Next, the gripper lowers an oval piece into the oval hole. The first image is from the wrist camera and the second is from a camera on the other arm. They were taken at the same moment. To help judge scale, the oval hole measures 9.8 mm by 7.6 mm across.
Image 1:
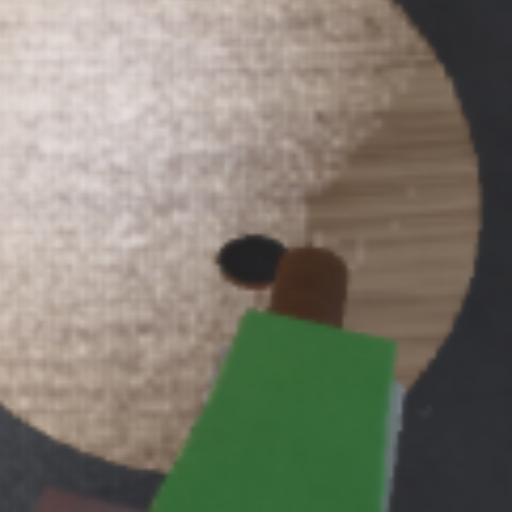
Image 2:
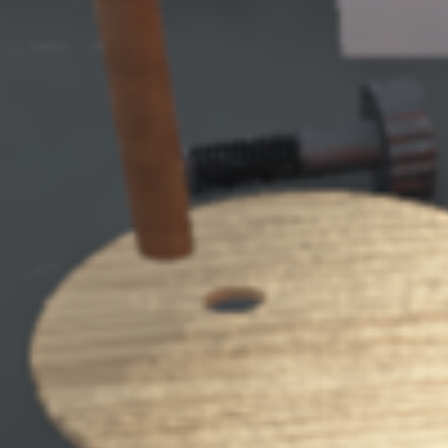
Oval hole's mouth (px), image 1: (254,262)
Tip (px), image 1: (314,271)
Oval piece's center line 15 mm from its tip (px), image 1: (306,311)
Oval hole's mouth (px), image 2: (234,299)
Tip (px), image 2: (166,249)
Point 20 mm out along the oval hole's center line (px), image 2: (222,188)
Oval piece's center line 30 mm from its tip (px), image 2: (137,73)
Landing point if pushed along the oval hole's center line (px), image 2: (174,313)
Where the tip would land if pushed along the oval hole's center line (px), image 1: (321,240)
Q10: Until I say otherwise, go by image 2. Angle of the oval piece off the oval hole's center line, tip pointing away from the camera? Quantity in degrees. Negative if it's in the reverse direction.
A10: +2
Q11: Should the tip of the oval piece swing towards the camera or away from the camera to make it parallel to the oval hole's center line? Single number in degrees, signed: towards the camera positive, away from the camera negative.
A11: +2
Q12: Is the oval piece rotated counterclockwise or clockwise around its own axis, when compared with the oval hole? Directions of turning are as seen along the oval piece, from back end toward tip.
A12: Clockwise
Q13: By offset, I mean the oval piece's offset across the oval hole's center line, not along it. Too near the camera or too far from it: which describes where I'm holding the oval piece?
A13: Too near the camera.
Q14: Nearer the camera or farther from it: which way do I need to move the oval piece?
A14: Farther from it.
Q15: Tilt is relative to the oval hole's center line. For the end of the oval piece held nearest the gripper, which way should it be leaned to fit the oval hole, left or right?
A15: right
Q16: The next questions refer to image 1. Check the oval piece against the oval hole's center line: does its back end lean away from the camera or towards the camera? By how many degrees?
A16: Towards, 2 degrees
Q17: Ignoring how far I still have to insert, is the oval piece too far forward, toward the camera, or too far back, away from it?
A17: It's too far forward.
